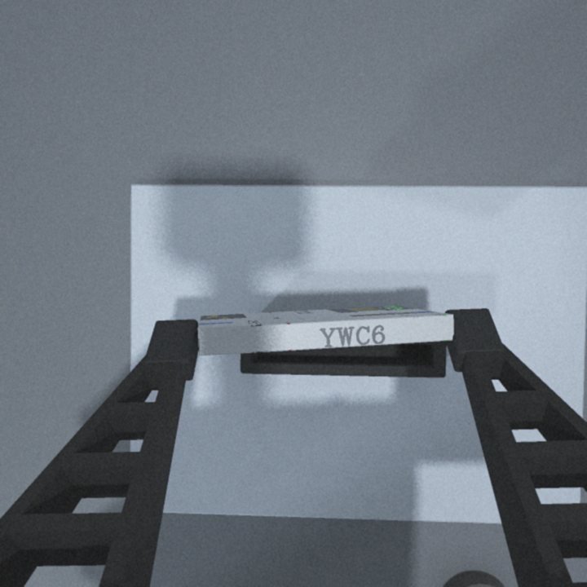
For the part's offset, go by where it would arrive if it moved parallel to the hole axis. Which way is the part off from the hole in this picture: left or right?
left
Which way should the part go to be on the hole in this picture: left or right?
right
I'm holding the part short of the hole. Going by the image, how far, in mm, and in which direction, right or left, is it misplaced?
13 mm, left
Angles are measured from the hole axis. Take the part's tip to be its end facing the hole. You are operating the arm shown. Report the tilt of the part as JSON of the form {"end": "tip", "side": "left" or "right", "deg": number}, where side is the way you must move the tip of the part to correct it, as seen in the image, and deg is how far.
{"end": "tip", "side": "right", "deg": 11}
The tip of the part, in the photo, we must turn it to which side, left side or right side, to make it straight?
right
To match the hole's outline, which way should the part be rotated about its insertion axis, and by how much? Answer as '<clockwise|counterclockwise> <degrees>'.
clockwise 3
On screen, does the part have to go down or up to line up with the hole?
Down
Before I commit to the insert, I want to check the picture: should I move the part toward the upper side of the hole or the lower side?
Move it toward the lower side in the picture.
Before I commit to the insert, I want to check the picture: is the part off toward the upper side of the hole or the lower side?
It's off toward the upper side in the picture.
